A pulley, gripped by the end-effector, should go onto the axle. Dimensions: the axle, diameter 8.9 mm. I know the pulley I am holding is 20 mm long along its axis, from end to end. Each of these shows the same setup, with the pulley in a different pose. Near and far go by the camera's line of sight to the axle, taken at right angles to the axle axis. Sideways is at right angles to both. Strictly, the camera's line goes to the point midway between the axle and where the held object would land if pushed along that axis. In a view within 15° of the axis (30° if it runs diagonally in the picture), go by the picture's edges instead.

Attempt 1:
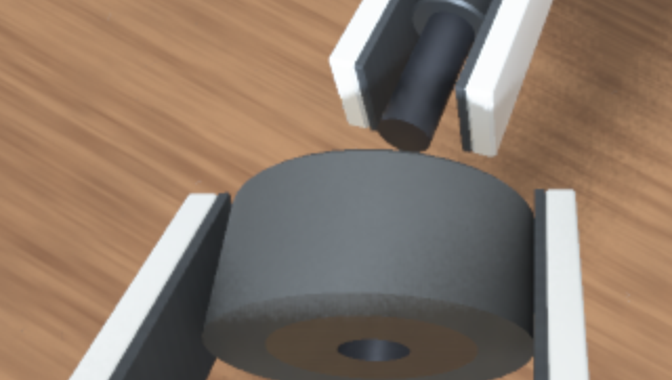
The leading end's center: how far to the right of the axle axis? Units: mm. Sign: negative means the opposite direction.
3
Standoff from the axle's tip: 14 mm

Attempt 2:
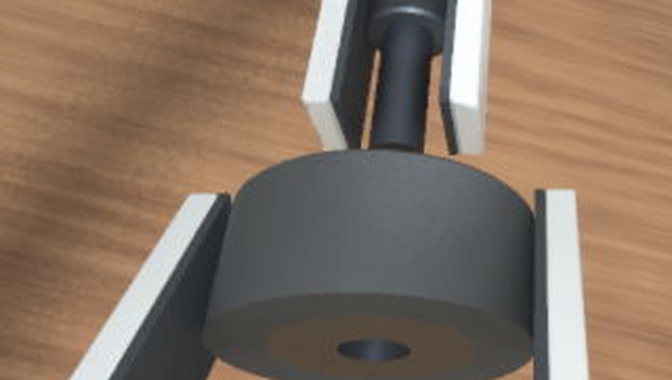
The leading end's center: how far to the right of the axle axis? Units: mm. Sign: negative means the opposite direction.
0
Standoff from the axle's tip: 11 mm

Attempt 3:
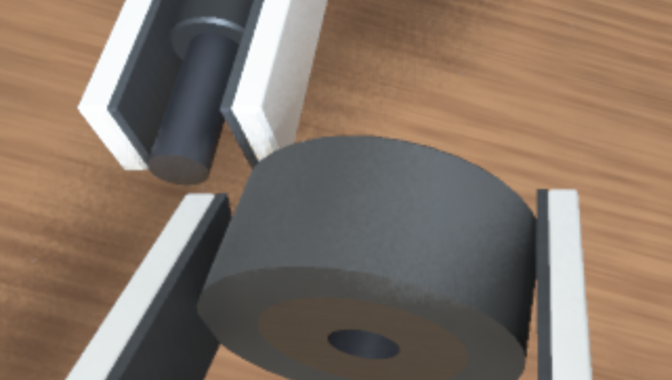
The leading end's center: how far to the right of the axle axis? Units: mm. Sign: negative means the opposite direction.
33
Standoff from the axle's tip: 7 mm

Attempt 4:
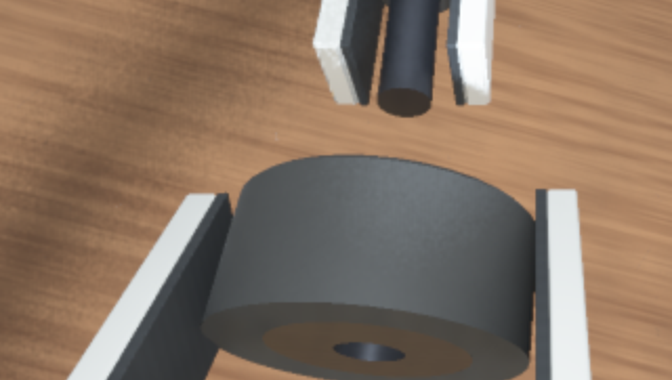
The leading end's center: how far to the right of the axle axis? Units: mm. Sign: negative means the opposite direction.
0
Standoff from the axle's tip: 20 mm

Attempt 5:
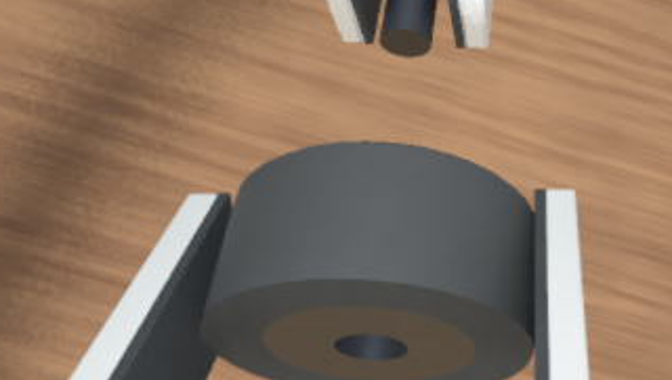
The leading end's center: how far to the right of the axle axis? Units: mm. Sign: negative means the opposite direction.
2
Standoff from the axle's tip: 32 mm

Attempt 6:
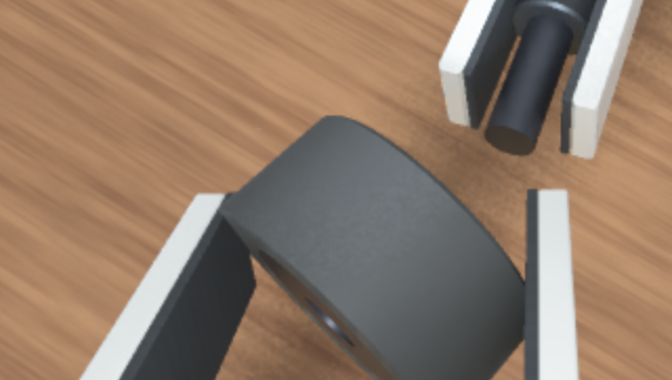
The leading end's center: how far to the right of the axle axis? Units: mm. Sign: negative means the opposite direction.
-7
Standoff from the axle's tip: 18 mm

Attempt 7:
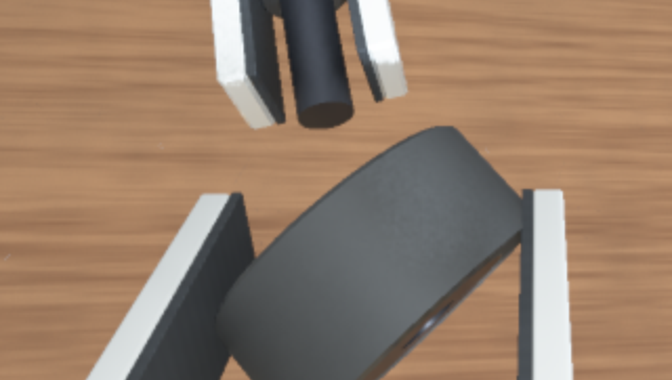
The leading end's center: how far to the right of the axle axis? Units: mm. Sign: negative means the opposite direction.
0
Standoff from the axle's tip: 19 mm

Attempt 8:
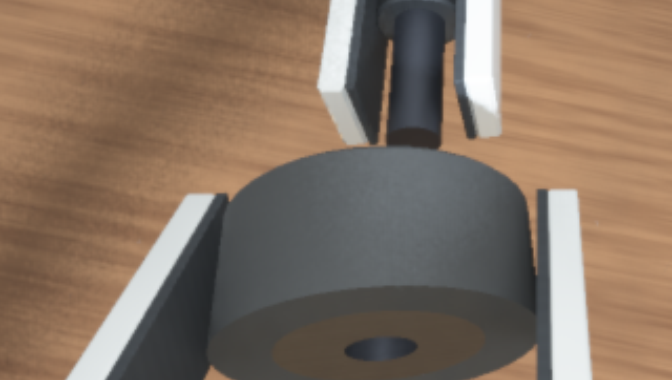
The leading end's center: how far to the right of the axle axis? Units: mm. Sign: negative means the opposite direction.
-4
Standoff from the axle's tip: 13 mm
